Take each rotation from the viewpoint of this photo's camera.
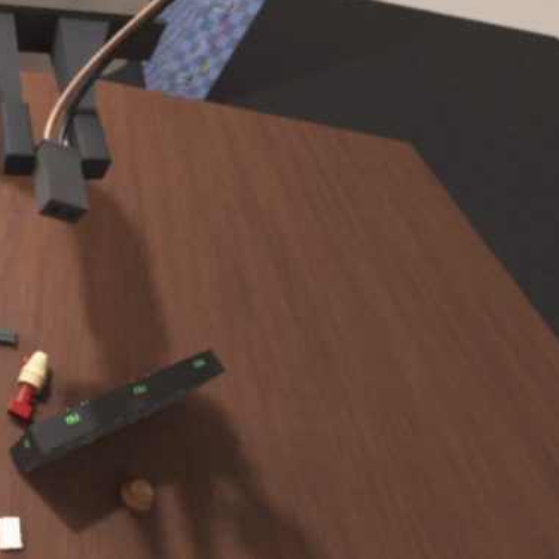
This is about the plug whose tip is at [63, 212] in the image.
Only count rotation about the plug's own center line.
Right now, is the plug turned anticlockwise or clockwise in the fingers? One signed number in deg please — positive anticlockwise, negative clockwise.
-17.2
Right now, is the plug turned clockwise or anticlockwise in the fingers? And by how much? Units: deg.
Clockwise, 17.2 degrees
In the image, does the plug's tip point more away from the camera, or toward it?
Toward
